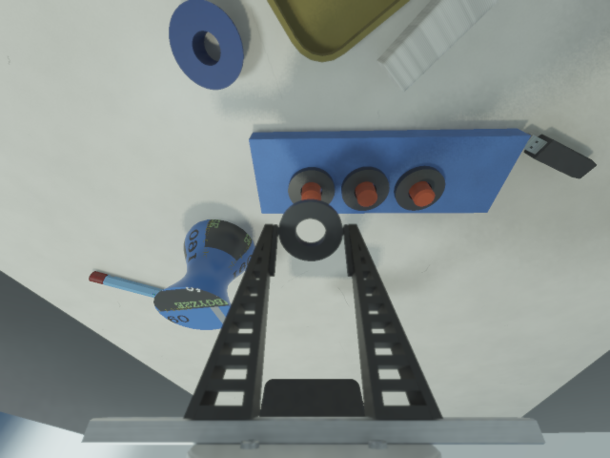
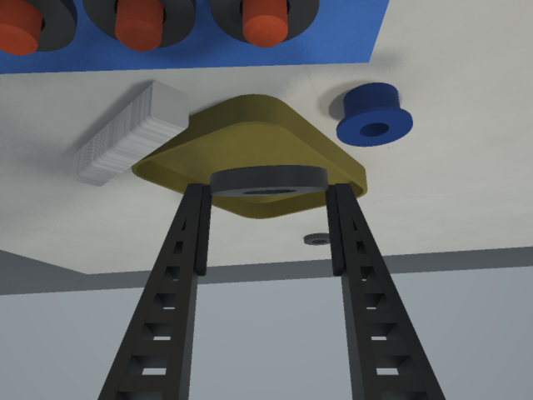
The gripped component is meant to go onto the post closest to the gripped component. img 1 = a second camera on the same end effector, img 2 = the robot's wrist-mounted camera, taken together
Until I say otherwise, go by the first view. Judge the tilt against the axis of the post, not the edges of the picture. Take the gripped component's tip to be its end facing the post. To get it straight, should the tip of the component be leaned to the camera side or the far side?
Lean it 16° to the camera side.
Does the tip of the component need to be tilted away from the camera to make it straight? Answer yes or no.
no
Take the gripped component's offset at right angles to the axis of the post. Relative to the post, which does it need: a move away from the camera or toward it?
away
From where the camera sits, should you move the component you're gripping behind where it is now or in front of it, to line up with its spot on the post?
Behind
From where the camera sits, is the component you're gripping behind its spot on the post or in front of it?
In front
